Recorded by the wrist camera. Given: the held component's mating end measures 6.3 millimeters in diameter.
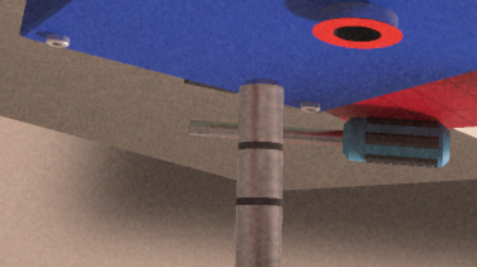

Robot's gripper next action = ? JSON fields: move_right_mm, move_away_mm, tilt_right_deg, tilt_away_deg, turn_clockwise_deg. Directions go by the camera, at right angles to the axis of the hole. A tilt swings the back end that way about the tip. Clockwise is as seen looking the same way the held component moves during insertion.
{"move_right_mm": 13.2, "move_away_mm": -1.7, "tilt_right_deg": -4, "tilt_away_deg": -5, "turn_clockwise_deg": 0}
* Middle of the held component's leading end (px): (261, 81)
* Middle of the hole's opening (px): (357, 33)
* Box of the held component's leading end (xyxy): [246, 78, 276, 84]
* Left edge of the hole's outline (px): (332, 31)
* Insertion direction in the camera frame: [0.11, -0.91, 0.39]
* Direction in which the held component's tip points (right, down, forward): [0.03, -0.95, 0.31]
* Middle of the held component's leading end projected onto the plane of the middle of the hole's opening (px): (266, 30)
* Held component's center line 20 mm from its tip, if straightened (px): (247, 223)
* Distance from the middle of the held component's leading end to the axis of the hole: 13.3 mm
